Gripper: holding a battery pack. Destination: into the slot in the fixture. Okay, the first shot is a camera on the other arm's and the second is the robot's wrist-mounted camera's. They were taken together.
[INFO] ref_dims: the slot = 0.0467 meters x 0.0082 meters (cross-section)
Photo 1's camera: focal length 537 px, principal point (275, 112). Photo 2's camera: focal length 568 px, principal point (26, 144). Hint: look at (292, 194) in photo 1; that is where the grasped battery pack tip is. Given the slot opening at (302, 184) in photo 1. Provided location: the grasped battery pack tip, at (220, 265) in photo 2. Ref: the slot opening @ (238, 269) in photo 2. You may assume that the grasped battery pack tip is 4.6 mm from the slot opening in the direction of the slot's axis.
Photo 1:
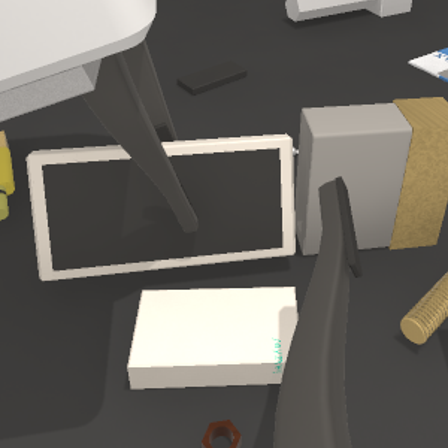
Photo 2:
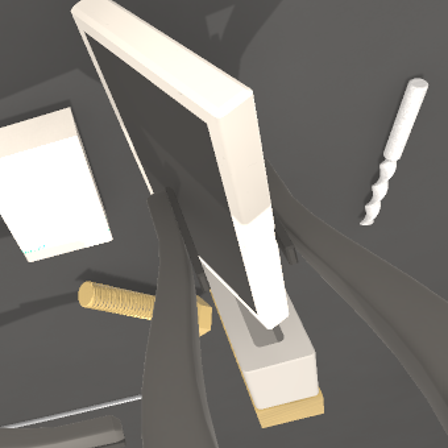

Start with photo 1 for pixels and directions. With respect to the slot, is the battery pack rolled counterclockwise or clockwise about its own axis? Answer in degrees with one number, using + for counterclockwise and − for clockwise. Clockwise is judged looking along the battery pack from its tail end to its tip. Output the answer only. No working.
22
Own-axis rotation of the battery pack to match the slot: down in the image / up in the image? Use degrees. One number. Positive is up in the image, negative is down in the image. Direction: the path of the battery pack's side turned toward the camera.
-22
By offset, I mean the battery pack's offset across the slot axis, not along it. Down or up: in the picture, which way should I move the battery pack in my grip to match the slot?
up
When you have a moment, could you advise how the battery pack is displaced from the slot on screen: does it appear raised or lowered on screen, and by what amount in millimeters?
Lowered, 3.5 mm
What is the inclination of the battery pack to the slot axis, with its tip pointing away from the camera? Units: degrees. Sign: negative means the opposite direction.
0
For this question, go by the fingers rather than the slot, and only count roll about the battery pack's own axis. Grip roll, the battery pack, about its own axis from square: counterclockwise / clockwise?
counterclockwise
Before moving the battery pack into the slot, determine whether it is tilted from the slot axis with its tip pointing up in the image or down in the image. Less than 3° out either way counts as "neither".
neither
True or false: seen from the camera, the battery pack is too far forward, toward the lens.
True
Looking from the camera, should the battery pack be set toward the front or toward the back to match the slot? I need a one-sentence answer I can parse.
It should be set toward the back.
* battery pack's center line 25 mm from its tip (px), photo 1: (226, 200)
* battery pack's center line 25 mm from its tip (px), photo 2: (207, 223)
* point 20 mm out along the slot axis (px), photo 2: (229, 237)
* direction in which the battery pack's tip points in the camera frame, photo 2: [0.39, 0.59, 0.70]
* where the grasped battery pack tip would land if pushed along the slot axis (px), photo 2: (223, 272)
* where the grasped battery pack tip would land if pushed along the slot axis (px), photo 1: (304, 193)
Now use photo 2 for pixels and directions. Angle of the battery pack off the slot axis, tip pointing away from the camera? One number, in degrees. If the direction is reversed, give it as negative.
0
